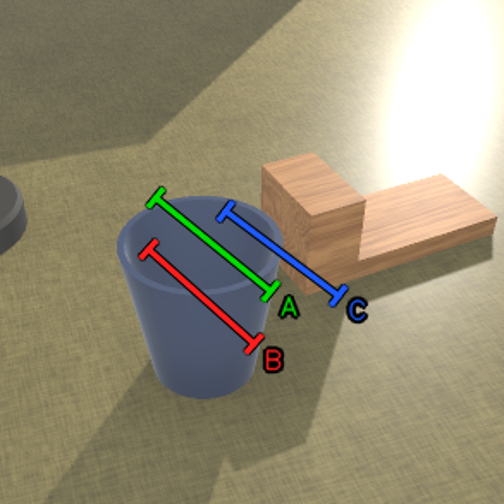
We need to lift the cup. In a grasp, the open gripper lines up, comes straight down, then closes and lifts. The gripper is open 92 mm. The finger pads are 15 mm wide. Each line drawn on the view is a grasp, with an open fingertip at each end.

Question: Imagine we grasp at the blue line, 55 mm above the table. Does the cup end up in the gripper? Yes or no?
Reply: No
